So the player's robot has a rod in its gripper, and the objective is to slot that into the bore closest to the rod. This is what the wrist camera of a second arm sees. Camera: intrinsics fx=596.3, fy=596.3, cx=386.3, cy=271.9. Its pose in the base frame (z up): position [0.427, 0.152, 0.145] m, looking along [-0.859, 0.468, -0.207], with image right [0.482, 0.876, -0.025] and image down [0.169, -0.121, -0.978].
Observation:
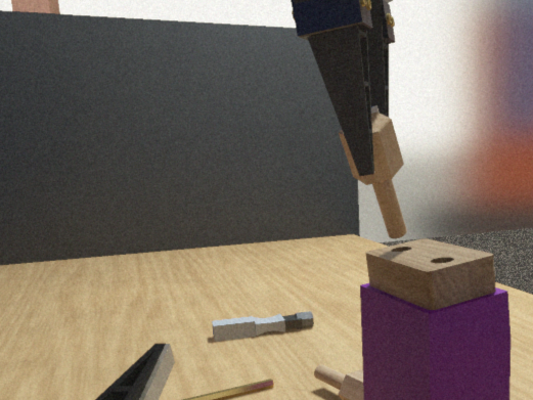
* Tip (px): (397, 232)
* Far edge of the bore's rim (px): (401, 246)
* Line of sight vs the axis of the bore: 77°
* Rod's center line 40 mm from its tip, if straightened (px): (388, 148)
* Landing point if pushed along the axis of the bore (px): (399, 249)
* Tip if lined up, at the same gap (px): (399, 232)
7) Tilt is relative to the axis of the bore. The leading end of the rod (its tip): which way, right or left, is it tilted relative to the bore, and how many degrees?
Right, 9°
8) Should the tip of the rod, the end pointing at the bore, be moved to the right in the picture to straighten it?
No
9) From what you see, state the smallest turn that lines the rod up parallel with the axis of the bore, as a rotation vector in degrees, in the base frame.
[-19, -16, -2]
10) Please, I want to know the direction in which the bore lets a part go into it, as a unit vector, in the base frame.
[0.00, 0.10, -1.00]
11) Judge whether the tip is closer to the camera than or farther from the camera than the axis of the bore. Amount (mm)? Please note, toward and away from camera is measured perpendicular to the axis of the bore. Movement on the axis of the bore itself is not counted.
Hard to tell from this view: somewhere between 7 mm closer and 3 mm farther. I'd look again from closer, or from another side.
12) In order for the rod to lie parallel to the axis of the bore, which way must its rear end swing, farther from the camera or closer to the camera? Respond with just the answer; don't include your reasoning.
Farther
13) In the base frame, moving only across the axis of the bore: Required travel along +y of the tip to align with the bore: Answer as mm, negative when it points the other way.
1
